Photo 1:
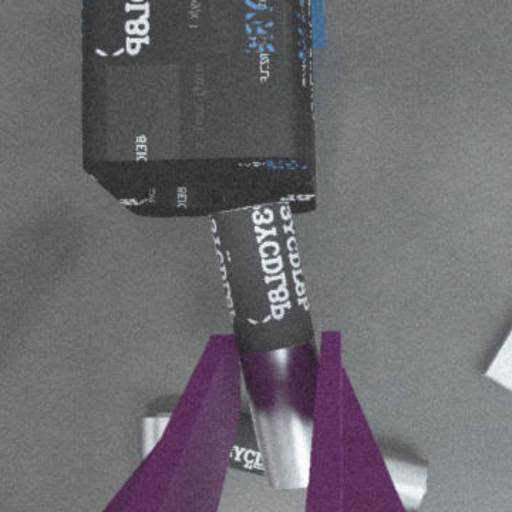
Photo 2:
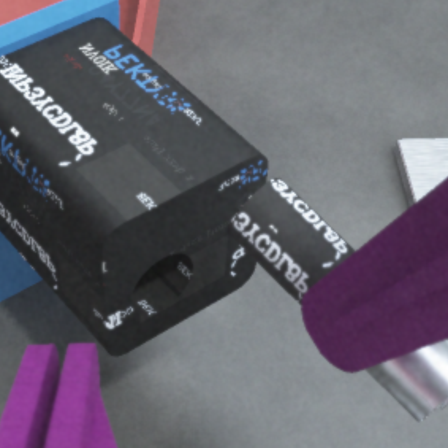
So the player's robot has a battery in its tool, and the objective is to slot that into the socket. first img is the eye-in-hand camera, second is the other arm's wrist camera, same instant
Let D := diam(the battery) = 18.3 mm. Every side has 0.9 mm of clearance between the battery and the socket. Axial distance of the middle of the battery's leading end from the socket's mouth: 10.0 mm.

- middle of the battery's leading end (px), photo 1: [248, 207]
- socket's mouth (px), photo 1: [185, 196]
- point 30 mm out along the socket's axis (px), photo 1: [187, 311]
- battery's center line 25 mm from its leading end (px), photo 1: [270, 315]
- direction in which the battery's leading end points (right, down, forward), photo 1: [-0.17, -0.96, -0.21]
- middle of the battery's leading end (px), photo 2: [253, 205]
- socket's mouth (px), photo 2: [162, 284]
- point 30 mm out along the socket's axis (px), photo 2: [234, 359]
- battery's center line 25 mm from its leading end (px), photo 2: [326, 276]
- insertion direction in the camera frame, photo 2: [-0.61, -0.65, 0.45]
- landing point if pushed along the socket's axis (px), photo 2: [227, 181]
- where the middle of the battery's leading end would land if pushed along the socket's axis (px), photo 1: [248, 163]
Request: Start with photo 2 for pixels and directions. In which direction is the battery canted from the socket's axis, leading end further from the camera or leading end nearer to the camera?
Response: nearer
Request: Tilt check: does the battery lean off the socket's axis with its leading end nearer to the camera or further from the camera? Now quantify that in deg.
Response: 18° nearer
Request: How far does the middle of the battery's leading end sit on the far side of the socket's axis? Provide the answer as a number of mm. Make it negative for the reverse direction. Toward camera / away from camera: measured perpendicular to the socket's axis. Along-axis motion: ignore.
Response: -10.9
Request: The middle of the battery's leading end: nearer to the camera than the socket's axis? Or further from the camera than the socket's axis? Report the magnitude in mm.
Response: 10.9 mm nearer
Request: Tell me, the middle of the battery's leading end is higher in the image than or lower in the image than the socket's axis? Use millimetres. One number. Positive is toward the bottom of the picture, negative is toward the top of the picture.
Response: -30.1
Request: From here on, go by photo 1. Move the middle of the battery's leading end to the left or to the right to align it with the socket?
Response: left
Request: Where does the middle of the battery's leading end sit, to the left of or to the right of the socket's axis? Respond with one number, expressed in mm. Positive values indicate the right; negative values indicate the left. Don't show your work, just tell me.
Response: 15.0
